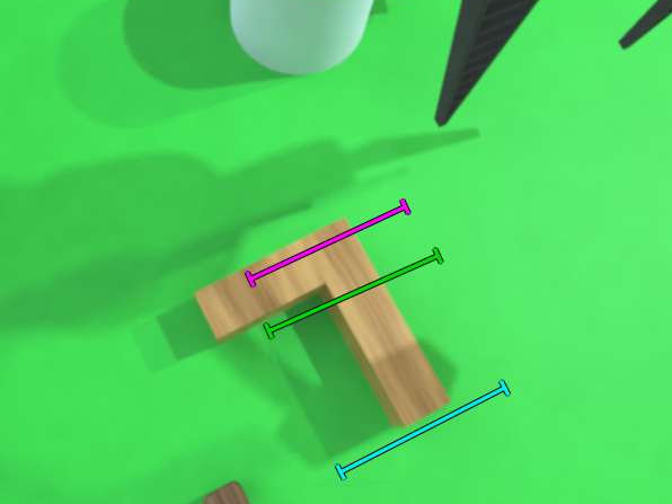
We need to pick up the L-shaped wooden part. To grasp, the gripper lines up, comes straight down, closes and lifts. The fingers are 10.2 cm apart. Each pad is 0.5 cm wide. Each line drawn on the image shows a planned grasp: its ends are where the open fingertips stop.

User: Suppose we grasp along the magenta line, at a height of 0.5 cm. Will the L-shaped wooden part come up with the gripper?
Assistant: No
